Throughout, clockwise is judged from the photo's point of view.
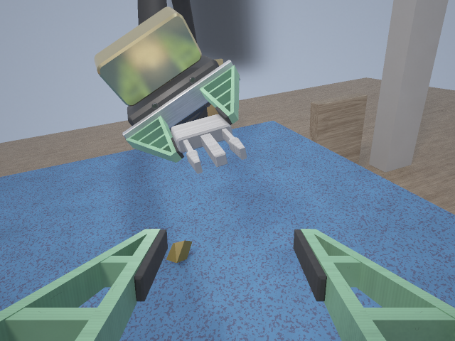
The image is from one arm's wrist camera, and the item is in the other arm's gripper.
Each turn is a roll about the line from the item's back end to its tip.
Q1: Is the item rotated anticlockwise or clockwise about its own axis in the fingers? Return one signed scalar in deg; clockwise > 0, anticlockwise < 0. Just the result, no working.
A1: +20
